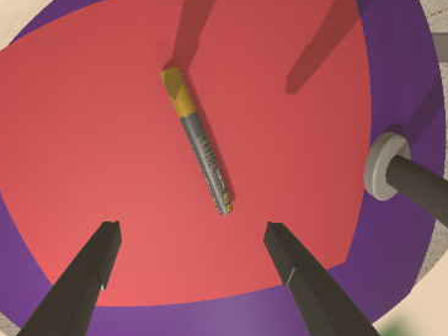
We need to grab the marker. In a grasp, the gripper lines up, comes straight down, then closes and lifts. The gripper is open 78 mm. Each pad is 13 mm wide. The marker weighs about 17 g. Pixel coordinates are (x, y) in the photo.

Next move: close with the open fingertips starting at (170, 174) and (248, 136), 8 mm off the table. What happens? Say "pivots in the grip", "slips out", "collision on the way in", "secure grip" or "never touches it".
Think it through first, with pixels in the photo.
Way in: clear.
The fingers overlap it by 8 mm from their tips.
Width at the pads: 16 mm
Once gripped, the pads press on it about 5° from head-on.
Weight: about 17 g
Center of mass: (200, 145), 12 mm horizontally from the middle of where it's gripped
The pads can hold that.
Answer: secure grip
